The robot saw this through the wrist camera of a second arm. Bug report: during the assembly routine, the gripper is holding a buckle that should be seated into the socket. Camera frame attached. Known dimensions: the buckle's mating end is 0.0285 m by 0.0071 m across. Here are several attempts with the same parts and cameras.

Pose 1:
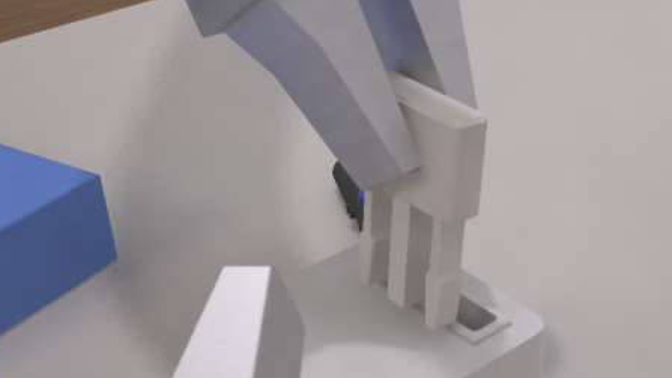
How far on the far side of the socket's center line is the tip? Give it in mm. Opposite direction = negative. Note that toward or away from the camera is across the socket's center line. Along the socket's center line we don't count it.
-2
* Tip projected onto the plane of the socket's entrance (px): (407, 305)

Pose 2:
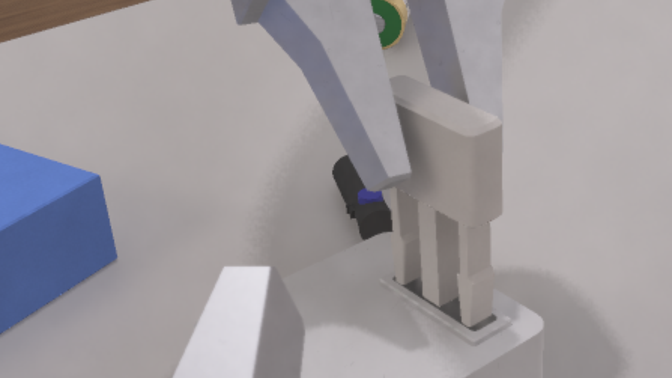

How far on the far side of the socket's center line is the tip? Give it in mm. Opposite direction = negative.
0
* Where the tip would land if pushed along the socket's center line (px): (443, 298)

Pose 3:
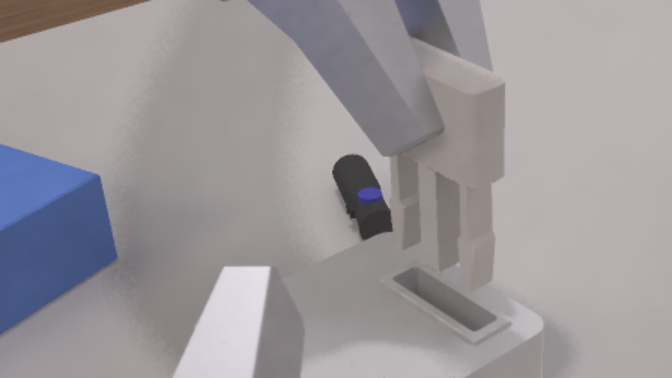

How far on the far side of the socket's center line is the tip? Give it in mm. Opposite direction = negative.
0
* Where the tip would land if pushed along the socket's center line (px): (443, 297)

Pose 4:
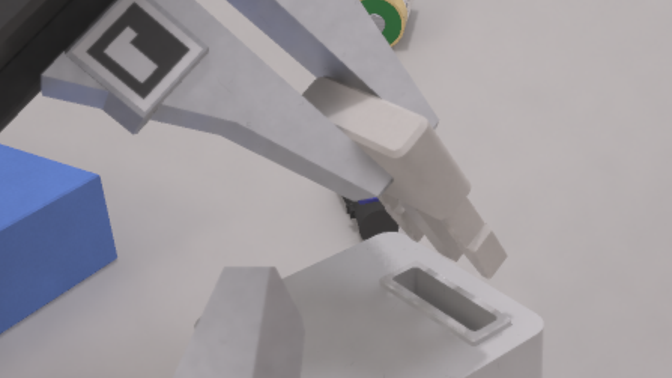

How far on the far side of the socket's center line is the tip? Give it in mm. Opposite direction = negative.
3
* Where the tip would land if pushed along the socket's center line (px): (458, 289)

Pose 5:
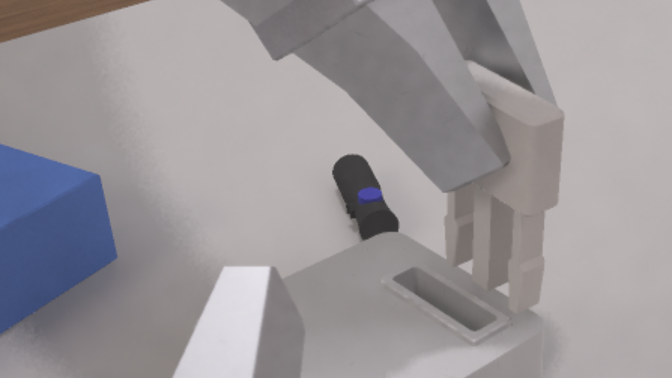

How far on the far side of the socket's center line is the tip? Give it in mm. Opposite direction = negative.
3
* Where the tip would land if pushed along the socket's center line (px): (491, 288)

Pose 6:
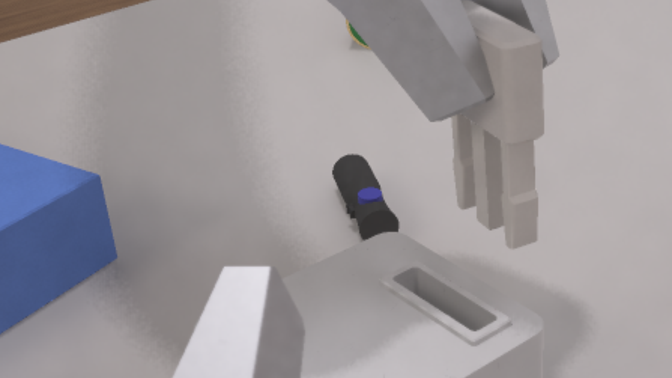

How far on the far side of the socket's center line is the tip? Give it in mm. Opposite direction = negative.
12
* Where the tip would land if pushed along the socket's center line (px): (496, 266)
